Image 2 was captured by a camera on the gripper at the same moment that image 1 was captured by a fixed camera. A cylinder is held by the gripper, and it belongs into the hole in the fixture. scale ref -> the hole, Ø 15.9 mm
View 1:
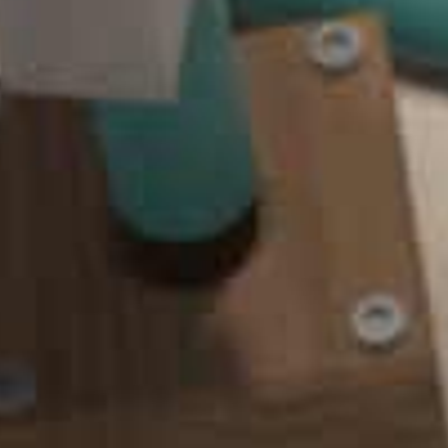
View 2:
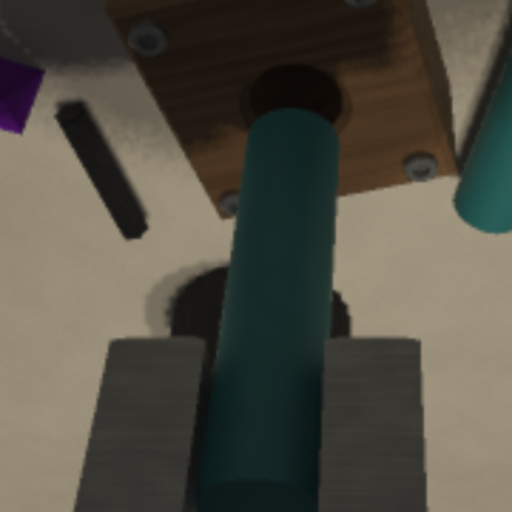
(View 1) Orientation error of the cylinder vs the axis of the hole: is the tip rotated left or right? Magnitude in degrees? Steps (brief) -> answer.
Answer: Tip at (185, 177)
10 mm back along its center line: (173, 125)
If it were straight, that would be at (174, 124)
The difference has a component of 0.4 px left
At about 9.85 px/mm, that's 0.4 / 9.85 = 0.0 mm
Its back end leans asin(0.0 / 10) = 0° that way
Answer: 0 deg

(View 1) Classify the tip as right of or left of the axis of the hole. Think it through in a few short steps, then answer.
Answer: Tip at (185, 177), hole at (183, 216)
Gap along the axis ≈ 7.9 mm
Pushed straight in, it lands at (193, 217)
Its miss has a component of 9.4 px right
Scale that way ≈ 9.61 px/mm
Offset = 9.4 / 9.61 = 1.0 mm
Answer: Right
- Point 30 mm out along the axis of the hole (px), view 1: (150, 59)
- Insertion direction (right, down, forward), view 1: [0.01, 0.63, 0.78]
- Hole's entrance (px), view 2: (295, 107)
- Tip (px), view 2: (293, 143)
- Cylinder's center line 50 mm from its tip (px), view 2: (268, 404)
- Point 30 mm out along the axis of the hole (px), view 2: (284, 239)
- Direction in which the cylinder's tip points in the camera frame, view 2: [0.01, -0.71, 0.70]
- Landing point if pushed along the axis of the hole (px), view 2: (296, 111)
